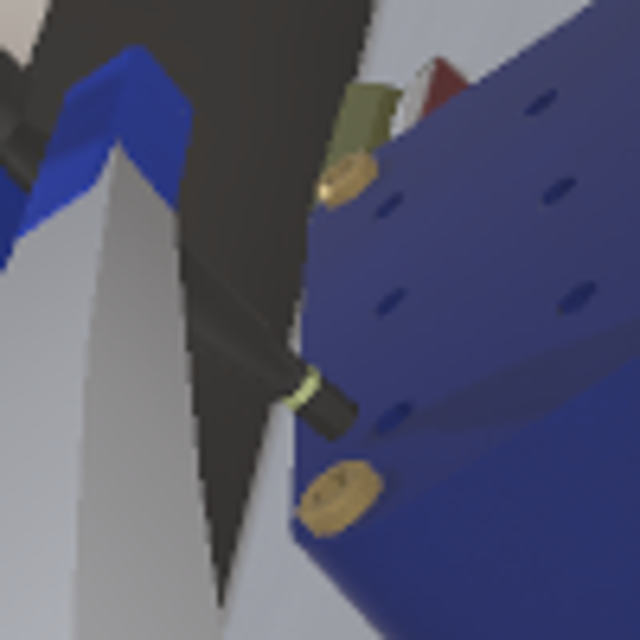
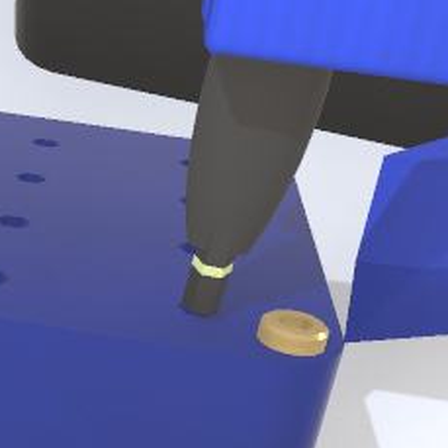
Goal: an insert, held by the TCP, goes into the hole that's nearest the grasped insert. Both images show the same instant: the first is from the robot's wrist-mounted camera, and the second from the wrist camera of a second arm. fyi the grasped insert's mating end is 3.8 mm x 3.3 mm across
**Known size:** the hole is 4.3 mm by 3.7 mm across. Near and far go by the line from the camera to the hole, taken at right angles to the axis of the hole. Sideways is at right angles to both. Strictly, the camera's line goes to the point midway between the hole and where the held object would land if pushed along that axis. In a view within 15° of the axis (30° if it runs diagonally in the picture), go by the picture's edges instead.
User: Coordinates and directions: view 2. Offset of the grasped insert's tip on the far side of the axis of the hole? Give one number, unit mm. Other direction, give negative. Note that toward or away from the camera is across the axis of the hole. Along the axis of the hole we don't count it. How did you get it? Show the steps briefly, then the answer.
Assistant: View 2: tip at (200, 305), hole at (197, 308)
View 1: tip at (344, 424), hole at (392, 418)
Let g be the gap along the axis, d the offset away from view 2's camera, and s the offset to the right in view 2
s ≈ 0.2 mm
In view 2 it looks 0.3 mm out along the axis: 0.92 g + 0.38 d = 0.3
In view 1 it looks -3.2 mm across the axis (right is positive): 0.92 d - 0.38 s = -3.2
Solving: g = 1.7 mm, d = -3.4 mm
Final answer: -3.4
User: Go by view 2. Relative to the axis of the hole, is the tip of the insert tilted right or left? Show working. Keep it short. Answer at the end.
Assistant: Tip at (200, 305)
20 mm back along its center line: (256, 115)
If it were straight, that would be at (243, 102)
The difference has a component of 15.3 px right
At about 11.44 px/mm, that's 15.3 / 11.44 = 1.3 mm
Its tail end leans asin(1.3 / 20) = 4° that way, so its tip points left
Final answer: Left
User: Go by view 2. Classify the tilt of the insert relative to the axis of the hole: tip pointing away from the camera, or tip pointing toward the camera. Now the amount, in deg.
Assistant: 9 degrees away
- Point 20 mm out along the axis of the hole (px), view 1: (237, 232)
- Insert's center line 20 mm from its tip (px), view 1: (157, 267)
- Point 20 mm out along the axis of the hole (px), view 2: (238, 113)
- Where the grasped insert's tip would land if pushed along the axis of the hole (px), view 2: (196, 321)
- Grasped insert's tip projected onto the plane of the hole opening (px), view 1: (357, 439)
